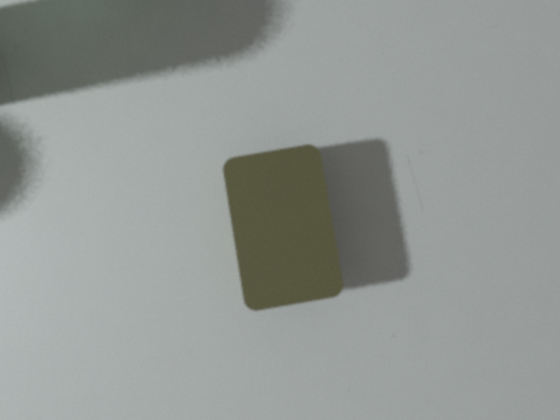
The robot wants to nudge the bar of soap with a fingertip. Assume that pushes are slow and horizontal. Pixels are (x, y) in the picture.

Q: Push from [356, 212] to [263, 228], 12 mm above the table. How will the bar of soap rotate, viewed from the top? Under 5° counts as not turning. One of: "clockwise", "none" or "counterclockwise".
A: none
